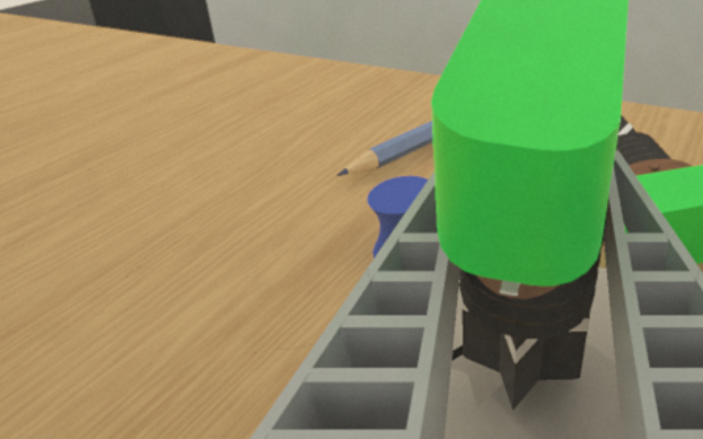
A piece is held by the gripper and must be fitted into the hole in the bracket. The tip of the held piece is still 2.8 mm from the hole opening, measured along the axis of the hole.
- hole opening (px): [494, 354]
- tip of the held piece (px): [524, 351]
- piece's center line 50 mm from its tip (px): [534, 194]
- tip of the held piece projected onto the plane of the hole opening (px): [524, 361]
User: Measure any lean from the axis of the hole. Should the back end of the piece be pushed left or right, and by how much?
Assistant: Left, 3°
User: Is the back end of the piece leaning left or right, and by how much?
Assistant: Right, 3°
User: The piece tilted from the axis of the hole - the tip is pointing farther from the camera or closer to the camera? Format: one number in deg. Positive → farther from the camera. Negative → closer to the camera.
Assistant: 12
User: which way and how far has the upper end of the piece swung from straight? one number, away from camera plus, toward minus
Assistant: -12°
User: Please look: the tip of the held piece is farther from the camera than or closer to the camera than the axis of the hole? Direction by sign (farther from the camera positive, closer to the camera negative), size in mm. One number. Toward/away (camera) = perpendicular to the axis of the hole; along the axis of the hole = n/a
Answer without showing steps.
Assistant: -3
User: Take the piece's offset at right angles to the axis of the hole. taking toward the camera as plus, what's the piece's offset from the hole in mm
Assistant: +3 mm
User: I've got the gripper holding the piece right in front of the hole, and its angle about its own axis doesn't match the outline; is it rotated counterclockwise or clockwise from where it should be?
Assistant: It's rotated 2° counterclockwise from where it should be.
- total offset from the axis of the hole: 8 mm
